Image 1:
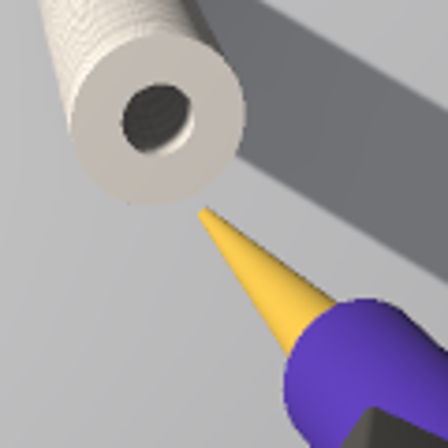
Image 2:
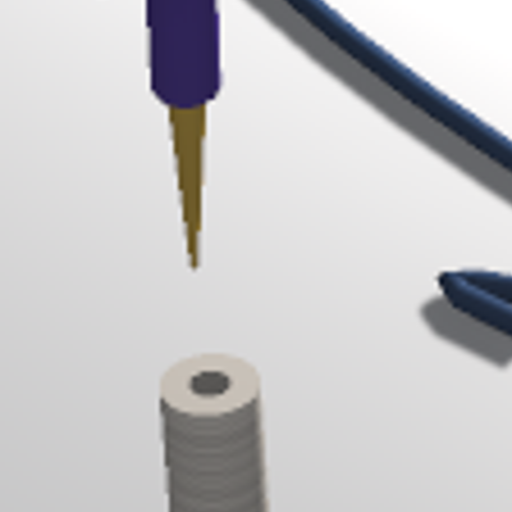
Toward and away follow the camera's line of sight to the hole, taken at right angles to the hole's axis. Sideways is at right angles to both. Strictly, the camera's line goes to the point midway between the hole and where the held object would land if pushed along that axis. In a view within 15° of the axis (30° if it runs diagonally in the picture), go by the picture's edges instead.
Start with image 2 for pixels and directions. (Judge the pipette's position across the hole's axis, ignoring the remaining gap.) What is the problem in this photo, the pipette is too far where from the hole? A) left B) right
A
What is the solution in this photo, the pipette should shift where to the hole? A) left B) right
B
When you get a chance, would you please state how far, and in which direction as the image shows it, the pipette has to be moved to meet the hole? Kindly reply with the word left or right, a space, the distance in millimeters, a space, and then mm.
right 1.1 mm
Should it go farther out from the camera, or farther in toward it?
Farther out from the camera, 1.3 mm.
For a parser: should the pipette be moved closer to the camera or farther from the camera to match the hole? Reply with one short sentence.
It should be moved farther from the camera.
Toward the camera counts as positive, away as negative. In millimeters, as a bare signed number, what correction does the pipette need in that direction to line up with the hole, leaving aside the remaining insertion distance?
-1.3
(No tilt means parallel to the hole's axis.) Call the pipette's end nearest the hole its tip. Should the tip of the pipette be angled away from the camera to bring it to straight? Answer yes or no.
no
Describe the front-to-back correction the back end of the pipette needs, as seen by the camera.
Leaning away from the camera
